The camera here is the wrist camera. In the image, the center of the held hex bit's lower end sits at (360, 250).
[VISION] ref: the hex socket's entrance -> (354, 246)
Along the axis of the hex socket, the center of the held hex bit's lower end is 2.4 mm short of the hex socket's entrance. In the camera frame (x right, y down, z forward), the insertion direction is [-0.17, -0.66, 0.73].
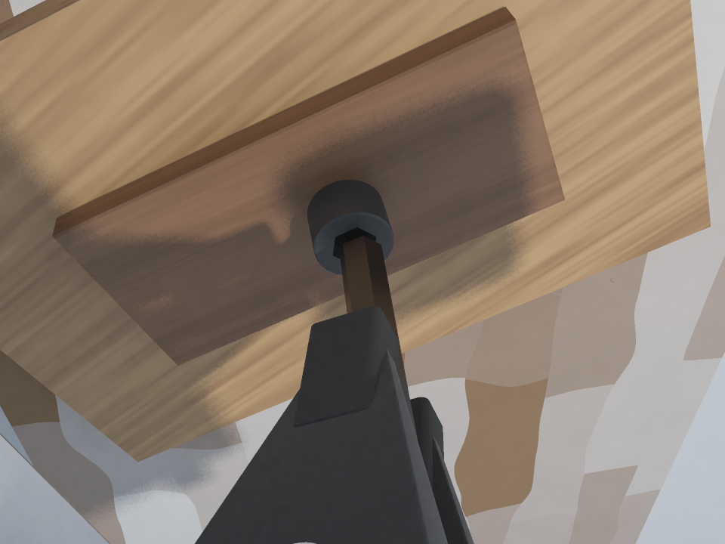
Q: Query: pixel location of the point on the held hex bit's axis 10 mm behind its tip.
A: (366, 286)
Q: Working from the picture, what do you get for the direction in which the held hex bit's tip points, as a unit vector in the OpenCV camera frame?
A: [-0.11, -0.70, 0.70]
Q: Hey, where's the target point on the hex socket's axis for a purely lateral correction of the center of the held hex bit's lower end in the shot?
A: (356, 253)
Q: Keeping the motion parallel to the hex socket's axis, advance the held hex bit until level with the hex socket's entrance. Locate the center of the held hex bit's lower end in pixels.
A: (358, 242)
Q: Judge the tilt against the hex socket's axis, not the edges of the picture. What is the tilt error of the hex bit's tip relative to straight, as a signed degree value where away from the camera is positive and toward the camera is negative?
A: -2°
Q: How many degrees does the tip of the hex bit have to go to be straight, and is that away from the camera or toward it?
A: 2°, away from the camera
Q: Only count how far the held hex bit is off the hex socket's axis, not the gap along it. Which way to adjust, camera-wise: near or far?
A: Far.
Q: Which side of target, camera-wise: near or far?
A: Near.
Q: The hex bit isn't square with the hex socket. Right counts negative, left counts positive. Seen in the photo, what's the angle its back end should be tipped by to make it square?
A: -4°
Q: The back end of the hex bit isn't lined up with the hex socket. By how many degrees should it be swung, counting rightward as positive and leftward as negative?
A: +4°
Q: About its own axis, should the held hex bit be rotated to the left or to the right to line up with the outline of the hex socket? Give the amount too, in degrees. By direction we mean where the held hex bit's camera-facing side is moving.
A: 0 deg
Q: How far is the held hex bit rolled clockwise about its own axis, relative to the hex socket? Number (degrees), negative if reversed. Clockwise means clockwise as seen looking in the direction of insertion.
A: 0
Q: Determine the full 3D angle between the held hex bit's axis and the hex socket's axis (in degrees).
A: 5 deg
